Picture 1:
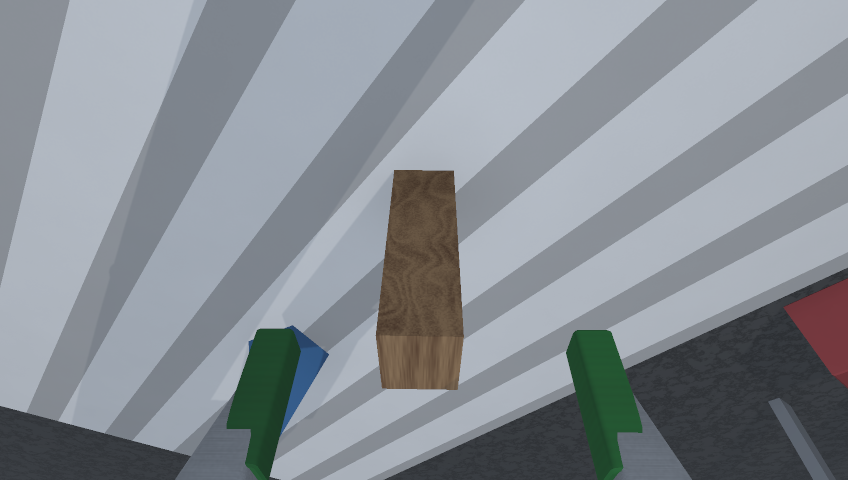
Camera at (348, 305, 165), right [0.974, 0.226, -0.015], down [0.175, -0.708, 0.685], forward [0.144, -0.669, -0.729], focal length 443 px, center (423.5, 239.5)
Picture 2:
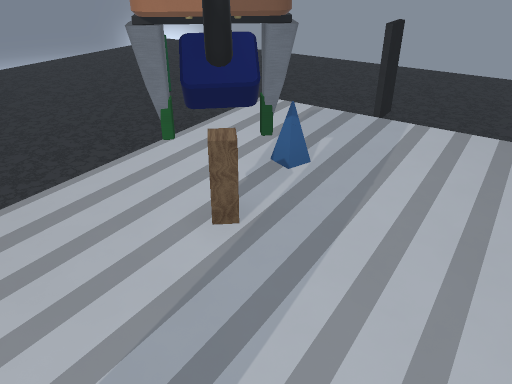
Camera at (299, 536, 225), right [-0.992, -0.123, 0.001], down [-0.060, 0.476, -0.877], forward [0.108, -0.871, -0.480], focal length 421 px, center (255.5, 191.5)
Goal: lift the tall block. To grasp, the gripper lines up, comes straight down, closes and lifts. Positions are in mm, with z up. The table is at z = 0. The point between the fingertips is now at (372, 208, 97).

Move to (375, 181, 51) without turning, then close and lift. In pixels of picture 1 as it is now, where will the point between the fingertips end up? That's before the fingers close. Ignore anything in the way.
(423, 278)

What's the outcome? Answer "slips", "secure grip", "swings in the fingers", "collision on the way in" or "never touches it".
secure grip

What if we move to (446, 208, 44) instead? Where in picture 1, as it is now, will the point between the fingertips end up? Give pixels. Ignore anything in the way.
(624, 250)

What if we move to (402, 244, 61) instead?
(565, 176)

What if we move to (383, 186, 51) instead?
(446, 274)

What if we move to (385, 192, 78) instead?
(458, 323)

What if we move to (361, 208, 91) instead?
(394, 315)

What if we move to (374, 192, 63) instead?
(426, 285)

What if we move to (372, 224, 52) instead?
(445, 190)
